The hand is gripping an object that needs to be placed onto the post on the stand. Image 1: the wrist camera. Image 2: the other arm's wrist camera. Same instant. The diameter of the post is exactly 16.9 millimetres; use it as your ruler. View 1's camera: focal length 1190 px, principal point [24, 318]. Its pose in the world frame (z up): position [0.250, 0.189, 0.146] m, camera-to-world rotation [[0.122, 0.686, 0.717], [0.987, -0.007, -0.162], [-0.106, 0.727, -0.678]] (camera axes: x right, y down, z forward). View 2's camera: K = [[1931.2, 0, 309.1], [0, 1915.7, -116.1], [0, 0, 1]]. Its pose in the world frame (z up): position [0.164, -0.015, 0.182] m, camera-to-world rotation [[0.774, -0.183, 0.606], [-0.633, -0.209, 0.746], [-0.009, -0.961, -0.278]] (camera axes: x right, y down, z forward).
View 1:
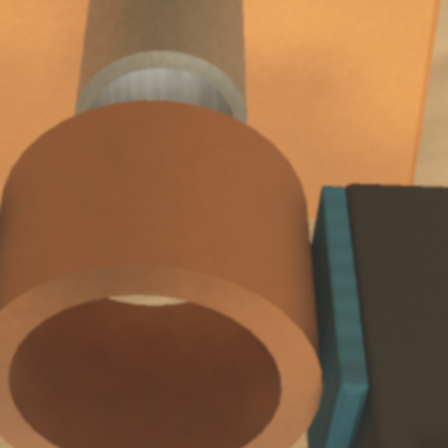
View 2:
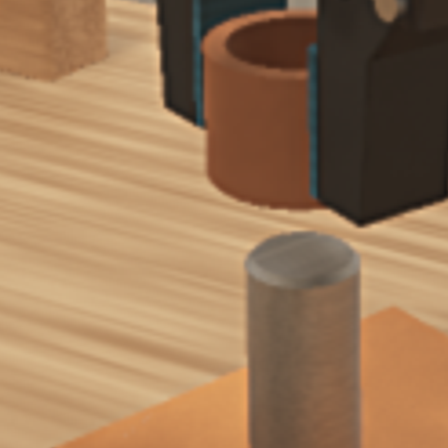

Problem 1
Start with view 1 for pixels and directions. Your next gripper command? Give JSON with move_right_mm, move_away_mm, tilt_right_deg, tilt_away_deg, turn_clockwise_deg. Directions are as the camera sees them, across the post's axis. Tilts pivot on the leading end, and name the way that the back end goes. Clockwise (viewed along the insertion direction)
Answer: {"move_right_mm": 0.3, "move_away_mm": 0.2, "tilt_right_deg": 0, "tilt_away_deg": 0, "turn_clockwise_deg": 0}
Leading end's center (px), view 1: [151, 222]
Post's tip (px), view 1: [159, 130]
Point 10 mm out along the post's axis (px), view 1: [156, 198]
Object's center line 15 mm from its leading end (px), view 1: [145, 346]
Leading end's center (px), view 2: [302, 169]
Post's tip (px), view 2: [302, 253]
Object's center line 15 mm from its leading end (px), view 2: [300, 72]
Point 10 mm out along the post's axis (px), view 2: [302, 191]
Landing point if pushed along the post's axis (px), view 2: [303, 255]
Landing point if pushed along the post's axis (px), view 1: [156, 129]
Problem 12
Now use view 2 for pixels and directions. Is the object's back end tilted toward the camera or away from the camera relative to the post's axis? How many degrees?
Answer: 0 deg
